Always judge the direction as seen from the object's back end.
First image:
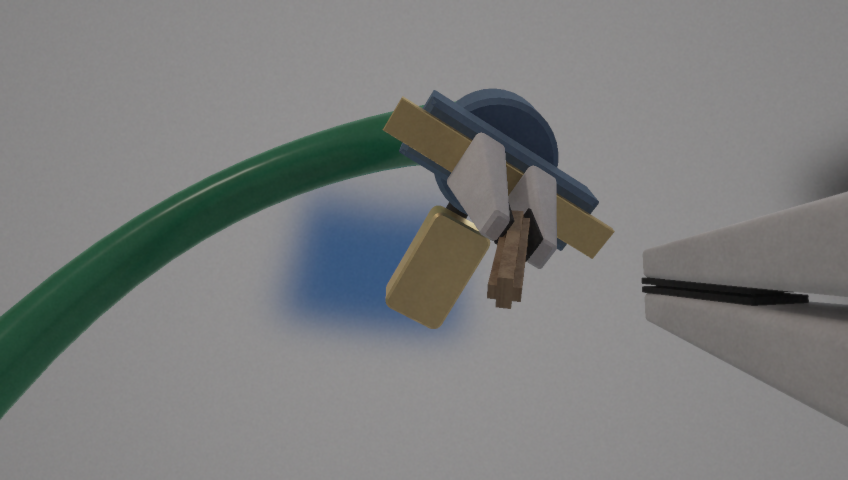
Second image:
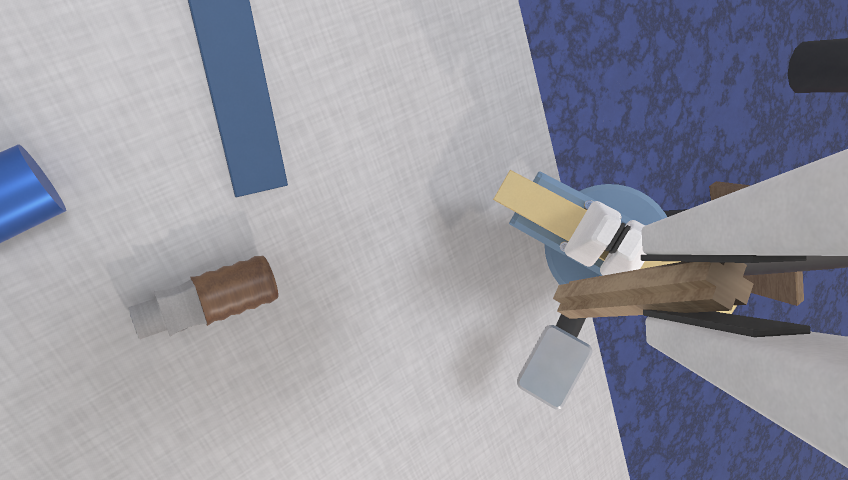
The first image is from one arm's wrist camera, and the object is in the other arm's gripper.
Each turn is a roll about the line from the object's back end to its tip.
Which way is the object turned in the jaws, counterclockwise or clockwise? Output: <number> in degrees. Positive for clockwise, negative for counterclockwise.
31
